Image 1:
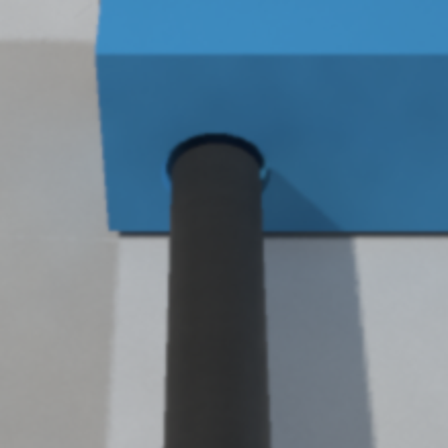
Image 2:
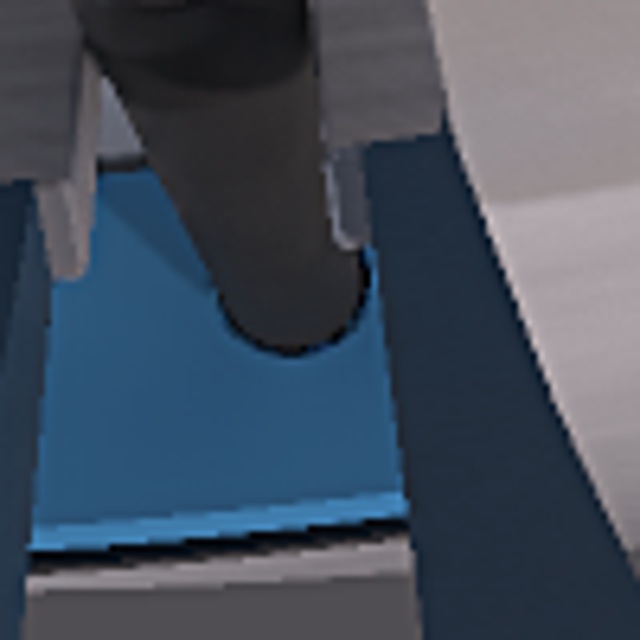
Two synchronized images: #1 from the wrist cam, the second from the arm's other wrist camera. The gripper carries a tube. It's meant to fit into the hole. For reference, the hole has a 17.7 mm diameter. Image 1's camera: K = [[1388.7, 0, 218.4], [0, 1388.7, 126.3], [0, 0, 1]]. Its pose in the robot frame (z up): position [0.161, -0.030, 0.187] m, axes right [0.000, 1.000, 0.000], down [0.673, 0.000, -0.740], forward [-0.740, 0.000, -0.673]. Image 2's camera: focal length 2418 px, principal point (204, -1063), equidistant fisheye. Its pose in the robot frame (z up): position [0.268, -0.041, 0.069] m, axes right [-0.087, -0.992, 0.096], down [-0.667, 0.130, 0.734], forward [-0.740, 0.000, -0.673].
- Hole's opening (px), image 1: (215, 173)
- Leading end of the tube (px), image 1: (216, 176)
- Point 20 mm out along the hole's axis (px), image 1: (215, 257)
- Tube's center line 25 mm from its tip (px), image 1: (216, 286)
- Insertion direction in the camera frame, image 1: [0.00, -0.67, 0.74]
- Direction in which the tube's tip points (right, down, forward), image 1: [0.00, -0.67, 0.74]
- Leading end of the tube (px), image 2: (291, 282)
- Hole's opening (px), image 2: (291, 277)
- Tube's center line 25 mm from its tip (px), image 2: (277, 241)
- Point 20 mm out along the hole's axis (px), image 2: (281, 245)
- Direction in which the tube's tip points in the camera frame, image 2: [0.09, 0.67, 0.74]
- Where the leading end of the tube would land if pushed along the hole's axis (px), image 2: (292, 285)
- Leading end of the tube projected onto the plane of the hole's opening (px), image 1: (216, 169)
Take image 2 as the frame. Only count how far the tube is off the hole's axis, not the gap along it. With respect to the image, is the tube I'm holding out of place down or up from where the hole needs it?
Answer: down
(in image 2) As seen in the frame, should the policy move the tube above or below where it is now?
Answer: Above
